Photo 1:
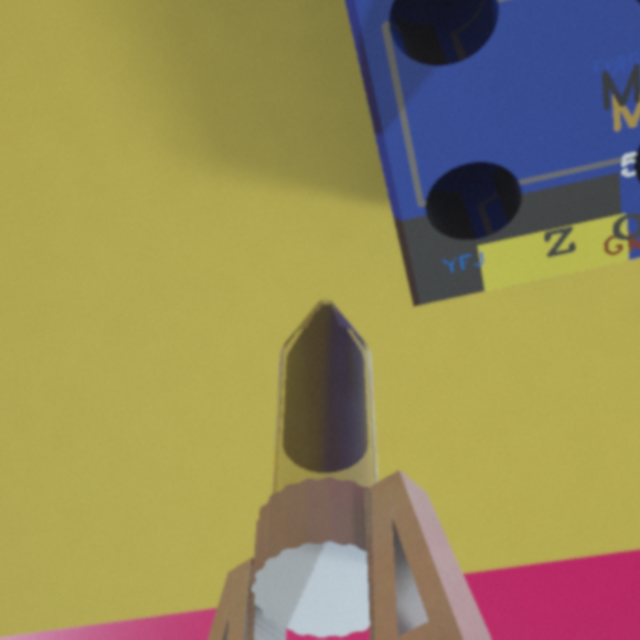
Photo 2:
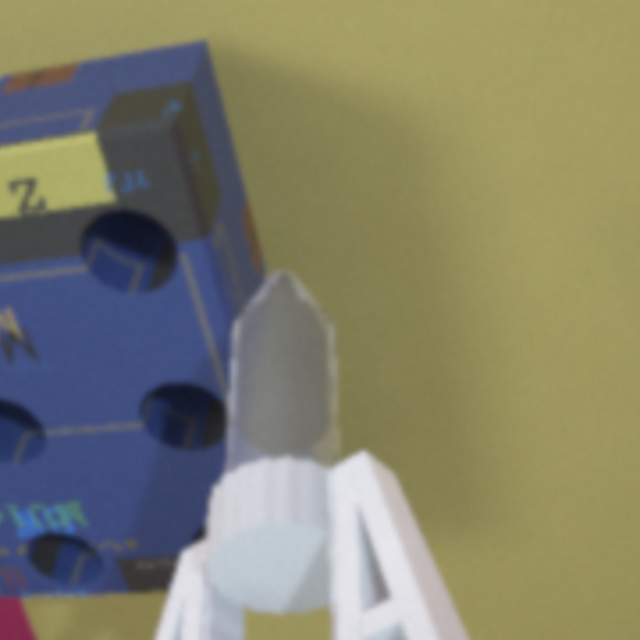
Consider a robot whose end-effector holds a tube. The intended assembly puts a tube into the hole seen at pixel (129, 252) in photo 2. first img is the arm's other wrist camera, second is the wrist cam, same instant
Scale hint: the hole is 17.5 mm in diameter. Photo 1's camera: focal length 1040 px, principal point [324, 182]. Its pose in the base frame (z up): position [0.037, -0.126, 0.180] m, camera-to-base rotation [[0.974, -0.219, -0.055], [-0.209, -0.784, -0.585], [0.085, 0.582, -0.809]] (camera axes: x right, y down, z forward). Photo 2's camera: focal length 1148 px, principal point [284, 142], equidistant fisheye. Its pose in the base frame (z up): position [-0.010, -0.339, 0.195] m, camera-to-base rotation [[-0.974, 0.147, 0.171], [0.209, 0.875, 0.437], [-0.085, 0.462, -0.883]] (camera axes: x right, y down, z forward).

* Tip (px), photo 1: [325, 308]
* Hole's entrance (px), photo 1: [473, 202]
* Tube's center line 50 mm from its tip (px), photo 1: [325, 555]
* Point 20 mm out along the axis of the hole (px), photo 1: [498, 275]
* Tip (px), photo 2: [283, 278]
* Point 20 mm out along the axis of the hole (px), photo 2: [104, 321]
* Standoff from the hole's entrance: 16.9 mm
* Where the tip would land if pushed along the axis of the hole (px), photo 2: [292, 221]
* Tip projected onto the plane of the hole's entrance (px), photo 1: [317, 244]
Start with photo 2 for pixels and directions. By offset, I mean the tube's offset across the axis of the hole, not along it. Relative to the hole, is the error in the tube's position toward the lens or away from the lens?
Toward the lens
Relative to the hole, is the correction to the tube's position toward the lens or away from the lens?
Away from the lens
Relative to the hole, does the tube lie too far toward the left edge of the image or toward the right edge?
It lies too far toward the right edge.
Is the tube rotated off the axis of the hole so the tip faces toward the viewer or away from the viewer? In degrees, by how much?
Toward, 3 degrees
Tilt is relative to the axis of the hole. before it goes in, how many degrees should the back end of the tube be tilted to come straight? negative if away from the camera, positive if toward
+3°
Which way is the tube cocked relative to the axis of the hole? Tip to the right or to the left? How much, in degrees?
Left, 6 degrees
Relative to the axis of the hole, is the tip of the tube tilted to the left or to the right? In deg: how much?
Left, 6 degrees
